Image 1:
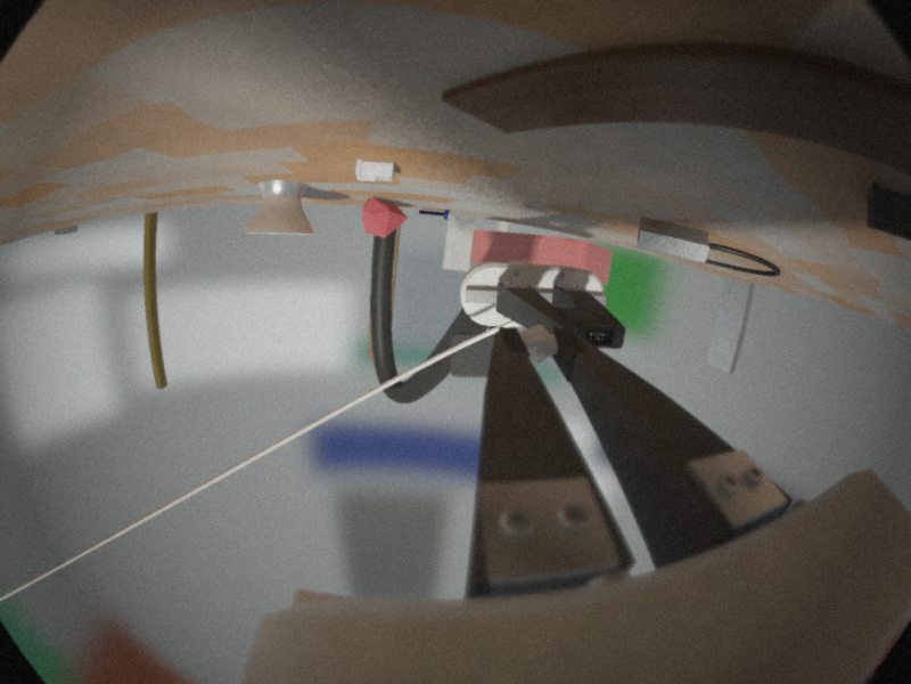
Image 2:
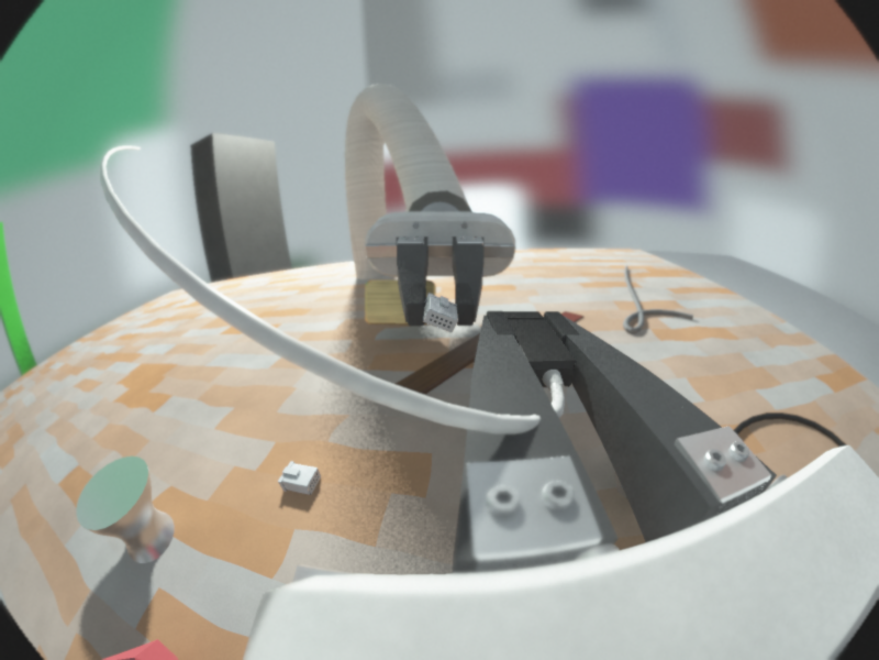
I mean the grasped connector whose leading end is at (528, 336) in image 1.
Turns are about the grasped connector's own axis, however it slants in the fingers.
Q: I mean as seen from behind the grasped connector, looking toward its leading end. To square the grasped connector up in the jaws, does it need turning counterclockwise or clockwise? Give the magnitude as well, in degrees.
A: clockwise, 23 degrees
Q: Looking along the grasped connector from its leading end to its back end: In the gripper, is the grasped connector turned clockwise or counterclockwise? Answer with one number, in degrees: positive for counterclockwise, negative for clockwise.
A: -23
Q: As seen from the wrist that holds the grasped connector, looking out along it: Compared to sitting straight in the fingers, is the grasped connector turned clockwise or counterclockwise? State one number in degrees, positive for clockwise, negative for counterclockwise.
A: -23
